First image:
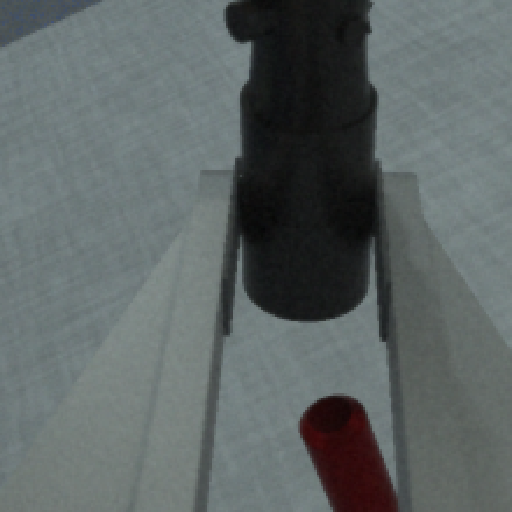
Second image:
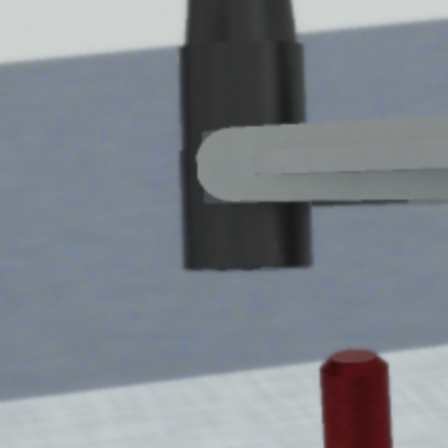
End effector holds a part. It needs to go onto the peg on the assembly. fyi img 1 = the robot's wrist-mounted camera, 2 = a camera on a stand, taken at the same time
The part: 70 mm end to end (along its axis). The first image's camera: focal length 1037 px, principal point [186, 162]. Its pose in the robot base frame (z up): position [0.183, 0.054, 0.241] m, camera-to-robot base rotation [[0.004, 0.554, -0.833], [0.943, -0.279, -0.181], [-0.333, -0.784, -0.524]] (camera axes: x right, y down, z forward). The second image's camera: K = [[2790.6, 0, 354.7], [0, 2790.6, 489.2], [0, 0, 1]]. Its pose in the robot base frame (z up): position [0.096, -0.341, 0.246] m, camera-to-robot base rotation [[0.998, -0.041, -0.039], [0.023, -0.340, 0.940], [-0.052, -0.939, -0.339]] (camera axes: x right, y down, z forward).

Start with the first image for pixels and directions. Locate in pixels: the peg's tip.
[329, 413]
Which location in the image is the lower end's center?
[305, 280]
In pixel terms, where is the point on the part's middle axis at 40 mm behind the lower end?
[309, 35]
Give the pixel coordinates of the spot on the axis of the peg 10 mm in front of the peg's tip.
[310, 365]
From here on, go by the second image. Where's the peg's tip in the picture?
[353, 355]
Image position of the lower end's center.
[248, 269]
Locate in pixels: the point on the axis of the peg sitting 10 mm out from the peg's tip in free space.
[349, 287]
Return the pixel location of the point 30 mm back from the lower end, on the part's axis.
[241, 55]
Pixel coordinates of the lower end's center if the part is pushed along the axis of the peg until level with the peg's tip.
[253, 356]
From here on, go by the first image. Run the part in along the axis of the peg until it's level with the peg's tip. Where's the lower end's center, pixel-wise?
[328, 341]
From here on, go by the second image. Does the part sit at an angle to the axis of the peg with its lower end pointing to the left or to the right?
left
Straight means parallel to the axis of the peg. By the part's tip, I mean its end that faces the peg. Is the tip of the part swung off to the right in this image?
No.
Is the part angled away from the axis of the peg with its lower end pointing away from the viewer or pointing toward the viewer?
toward
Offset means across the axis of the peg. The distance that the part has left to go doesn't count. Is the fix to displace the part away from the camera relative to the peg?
No
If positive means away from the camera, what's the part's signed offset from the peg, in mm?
+2.4 mm
